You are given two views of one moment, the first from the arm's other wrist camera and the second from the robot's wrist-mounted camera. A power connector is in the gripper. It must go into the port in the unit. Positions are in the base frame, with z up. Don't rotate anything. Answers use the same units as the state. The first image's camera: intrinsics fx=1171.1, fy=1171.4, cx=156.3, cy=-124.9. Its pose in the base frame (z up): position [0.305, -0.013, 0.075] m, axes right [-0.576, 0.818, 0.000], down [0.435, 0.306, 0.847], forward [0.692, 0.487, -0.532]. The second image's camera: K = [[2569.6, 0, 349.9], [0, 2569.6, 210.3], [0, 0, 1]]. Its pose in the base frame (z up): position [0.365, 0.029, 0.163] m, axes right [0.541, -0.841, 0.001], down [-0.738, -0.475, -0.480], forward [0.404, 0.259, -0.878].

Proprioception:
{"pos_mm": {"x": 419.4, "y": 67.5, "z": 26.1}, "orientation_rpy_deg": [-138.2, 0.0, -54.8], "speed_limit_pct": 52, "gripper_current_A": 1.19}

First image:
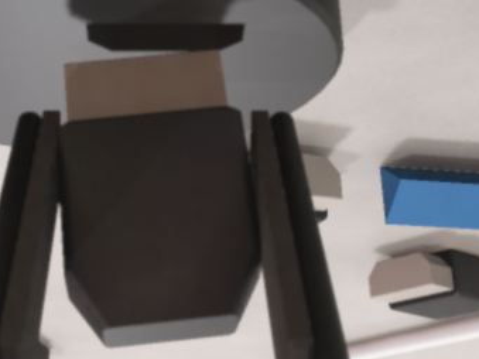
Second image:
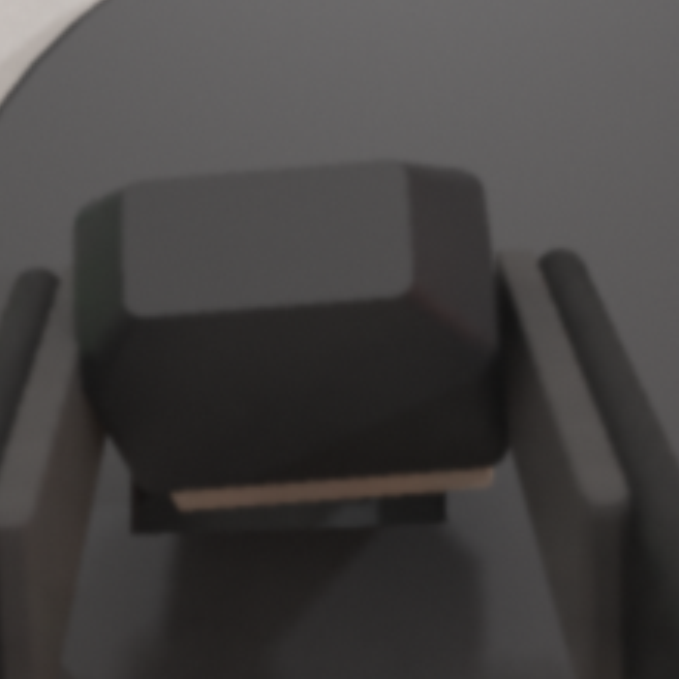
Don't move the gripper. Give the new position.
{"x": 419.4, "y": 67.5, "z": 26.1}
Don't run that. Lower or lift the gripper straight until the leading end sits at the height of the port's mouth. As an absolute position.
{"x": 419.4, "y": 67.5, "z": 21.5}
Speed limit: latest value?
52%
